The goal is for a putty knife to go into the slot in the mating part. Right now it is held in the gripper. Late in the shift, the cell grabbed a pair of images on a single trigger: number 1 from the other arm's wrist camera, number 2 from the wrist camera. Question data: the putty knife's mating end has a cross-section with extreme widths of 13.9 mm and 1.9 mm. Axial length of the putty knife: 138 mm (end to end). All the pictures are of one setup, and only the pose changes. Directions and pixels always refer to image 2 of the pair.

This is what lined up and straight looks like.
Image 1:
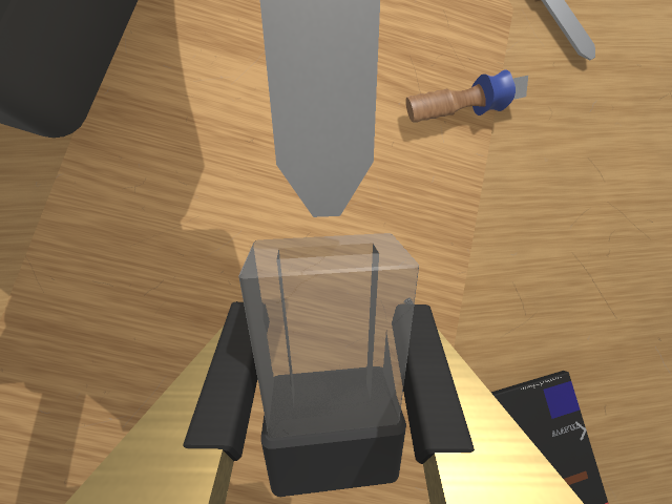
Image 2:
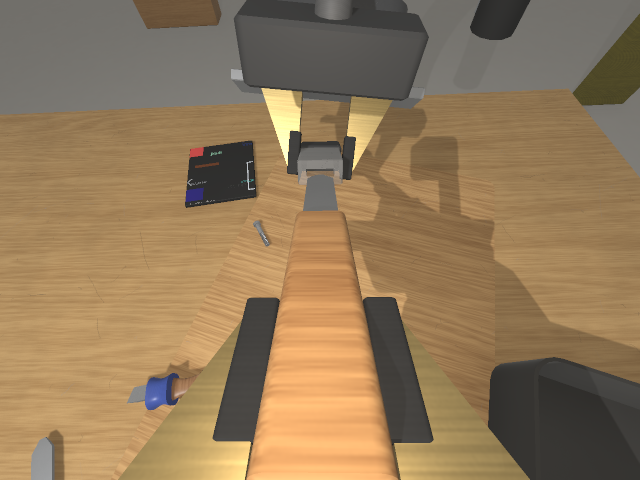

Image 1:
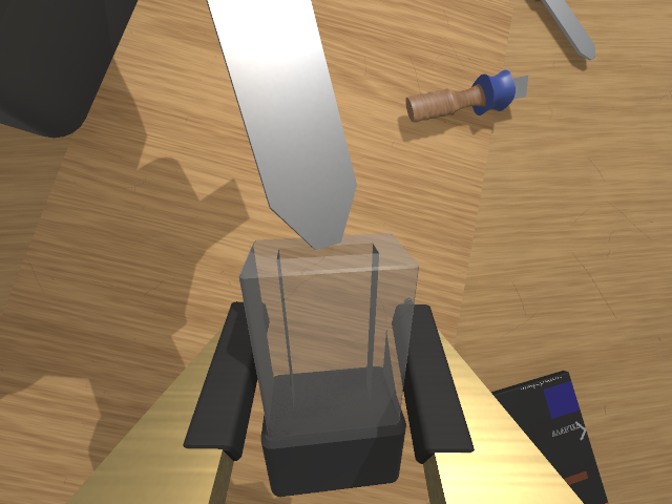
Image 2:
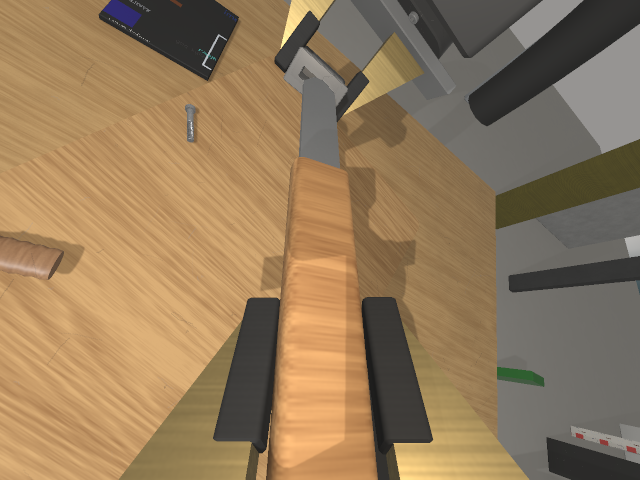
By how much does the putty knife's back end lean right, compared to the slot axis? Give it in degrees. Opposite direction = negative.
1
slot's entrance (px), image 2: (316, 83)
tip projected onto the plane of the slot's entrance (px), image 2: (318, 79)
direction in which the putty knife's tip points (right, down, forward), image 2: [0.00, -0.84, 0.54]

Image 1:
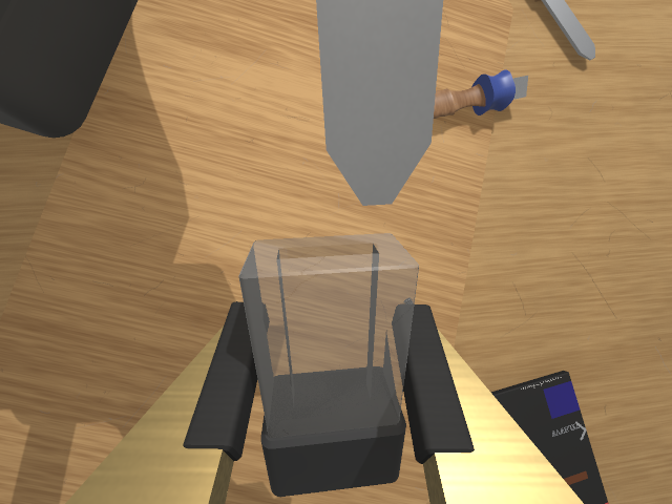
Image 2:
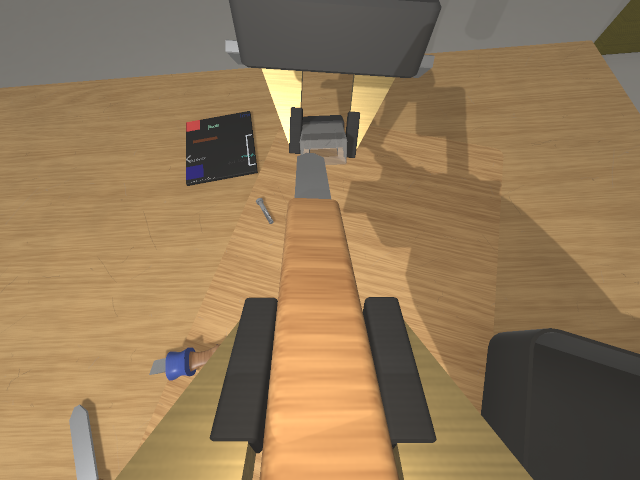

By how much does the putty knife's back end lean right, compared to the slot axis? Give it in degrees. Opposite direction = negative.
2
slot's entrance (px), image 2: (323, 153)
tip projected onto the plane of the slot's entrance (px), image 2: (310, 149)
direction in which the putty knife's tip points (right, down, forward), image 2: [-0.04, -0.61, 0.79]
